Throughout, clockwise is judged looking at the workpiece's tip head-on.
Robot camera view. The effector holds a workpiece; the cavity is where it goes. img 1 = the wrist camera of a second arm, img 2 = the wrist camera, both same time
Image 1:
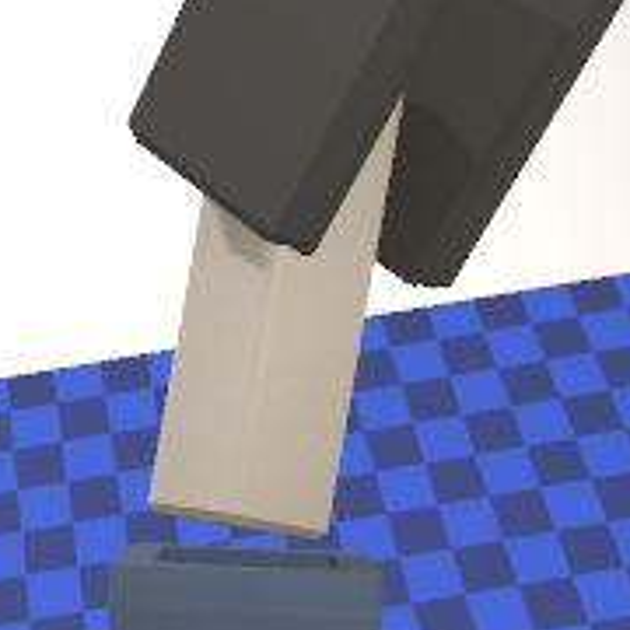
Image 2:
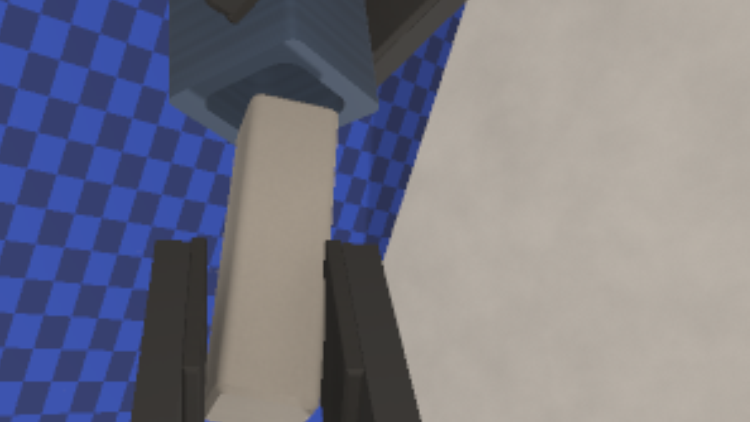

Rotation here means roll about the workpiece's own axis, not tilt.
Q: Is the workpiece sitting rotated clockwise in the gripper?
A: no

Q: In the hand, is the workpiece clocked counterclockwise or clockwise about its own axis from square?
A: counterclockwise
